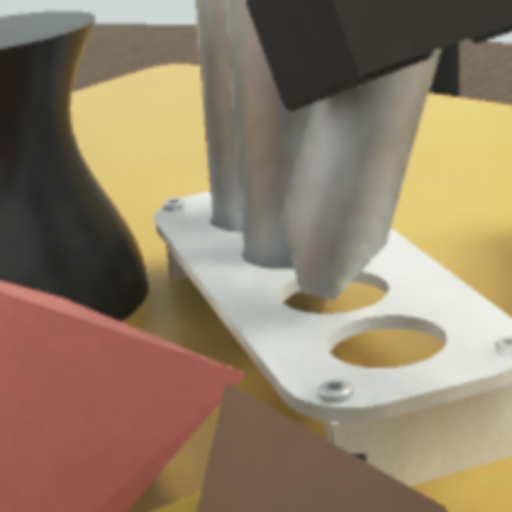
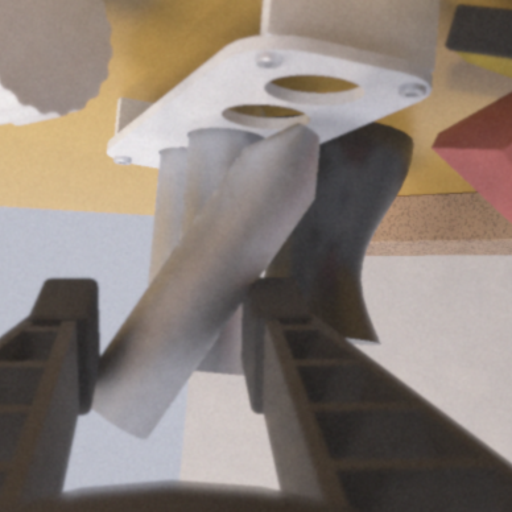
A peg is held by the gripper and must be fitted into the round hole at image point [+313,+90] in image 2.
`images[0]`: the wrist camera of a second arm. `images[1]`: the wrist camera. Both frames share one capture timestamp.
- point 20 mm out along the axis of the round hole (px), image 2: [304, 197]
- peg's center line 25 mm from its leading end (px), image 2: [236, 234]
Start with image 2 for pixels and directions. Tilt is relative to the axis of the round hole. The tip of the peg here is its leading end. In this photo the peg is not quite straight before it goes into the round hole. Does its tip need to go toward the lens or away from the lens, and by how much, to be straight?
Away from the lens, 3.1°
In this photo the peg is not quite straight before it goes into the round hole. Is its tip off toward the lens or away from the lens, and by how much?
Toward the lens, 3.1°
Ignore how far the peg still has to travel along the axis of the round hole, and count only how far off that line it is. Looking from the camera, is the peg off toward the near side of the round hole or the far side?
Far side
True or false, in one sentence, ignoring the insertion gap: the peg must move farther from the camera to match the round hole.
False, it must not move farther from the camera.
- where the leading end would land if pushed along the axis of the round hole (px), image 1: [318, 316]
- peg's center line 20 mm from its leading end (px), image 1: [349, 172]
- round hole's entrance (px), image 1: [386, 340]
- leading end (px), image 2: [308, 130]
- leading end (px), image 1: [316, 296]
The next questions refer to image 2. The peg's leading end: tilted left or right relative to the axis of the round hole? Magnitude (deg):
30.0° right
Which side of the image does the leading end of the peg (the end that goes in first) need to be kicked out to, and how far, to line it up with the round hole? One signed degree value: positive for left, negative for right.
30.0°
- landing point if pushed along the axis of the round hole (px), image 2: [310, 113]
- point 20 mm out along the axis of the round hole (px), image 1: [381, 215]
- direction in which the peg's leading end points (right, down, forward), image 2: [0.57, -0.82, -0.04]
